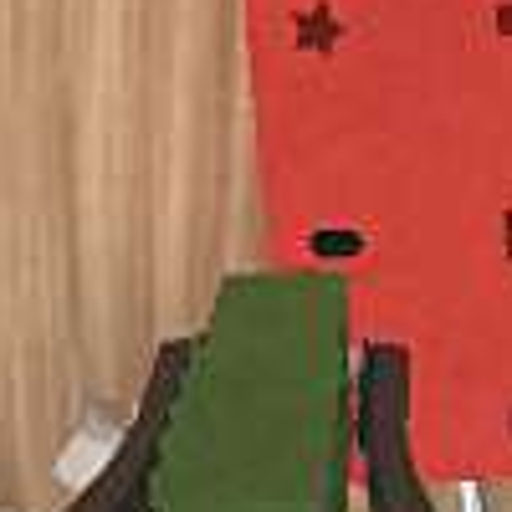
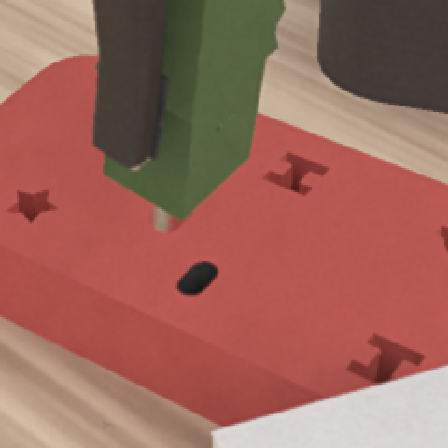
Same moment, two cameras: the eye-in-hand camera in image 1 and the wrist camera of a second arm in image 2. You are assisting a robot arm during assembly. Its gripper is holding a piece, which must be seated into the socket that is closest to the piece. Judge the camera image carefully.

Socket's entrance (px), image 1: [335, 243]
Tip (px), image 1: [296, 277]
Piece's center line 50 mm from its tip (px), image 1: [257, 479]
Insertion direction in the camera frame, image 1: [0.00, -0.24, 0.97]
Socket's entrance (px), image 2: [197, 278]
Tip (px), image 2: [172, 215]
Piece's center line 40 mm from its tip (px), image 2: [192, 15]
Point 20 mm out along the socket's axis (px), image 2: [195, 193]
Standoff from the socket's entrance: 17.9 mm
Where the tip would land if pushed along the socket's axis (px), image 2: [176, 291]
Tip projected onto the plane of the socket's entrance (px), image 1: [308, 237]
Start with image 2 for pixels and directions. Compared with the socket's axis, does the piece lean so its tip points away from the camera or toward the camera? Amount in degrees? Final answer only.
Away, 4.9°
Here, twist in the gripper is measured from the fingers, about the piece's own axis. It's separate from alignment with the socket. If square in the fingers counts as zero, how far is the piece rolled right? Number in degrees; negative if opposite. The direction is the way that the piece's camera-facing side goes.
1.1
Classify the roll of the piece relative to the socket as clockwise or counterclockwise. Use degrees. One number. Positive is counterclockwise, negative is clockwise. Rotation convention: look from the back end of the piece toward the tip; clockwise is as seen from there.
-2.0
